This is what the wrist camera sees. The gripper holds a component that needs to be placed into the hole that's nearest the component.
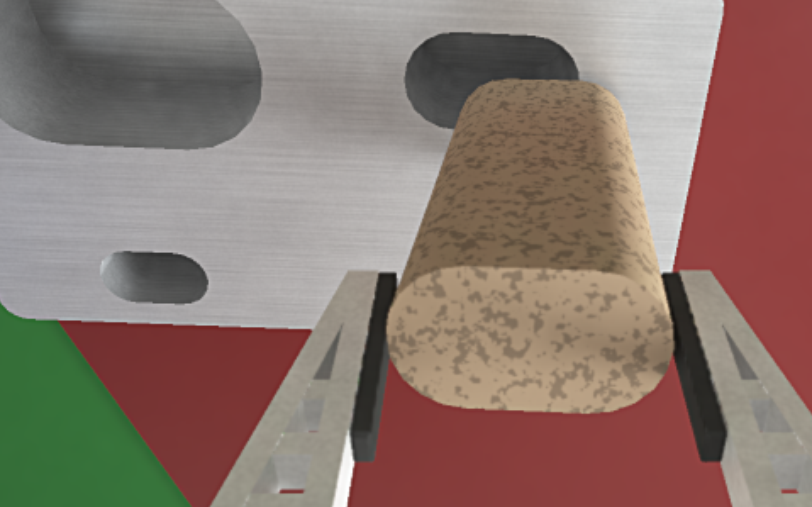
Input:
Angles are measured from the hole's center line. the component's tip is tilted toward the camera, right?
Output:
no
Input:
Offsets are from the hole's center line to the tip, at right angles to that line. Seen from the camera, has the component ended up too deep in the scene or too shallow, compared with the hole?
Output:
Too deep
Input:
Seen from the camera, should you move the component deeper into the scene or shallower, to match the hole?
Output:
Shallower
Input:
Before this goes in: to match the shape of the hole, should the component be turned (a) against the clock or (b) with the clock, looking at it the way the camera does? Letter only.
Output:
b
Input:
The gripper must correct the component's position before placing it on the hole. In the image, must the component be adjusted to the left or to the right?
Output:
To the left
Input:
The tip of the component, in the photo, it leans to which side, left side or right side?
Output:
right
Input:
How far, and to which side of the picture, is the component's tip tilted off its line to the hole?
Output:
3° to the right
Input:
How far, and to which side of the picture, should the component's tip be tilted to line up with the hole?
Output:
3° to the left
